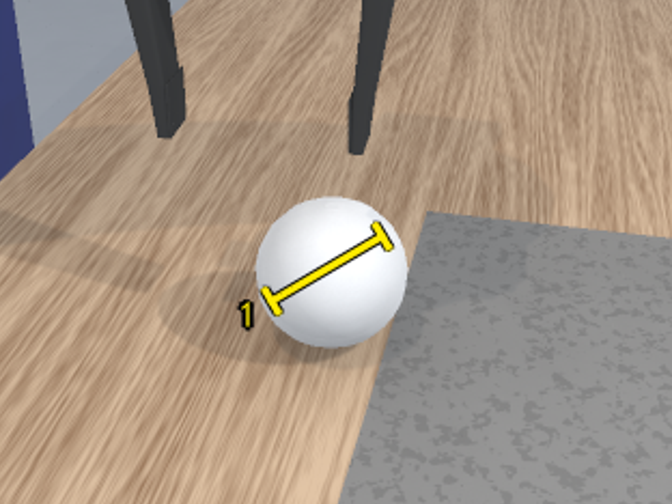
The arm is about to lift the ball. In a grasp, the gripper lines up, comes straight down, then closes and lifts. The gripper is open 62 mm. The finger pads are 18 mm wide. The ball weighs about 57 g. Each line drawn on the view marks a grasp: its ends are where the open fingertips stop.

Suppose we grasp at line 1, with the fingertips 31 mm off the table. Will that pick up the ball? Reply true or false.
true
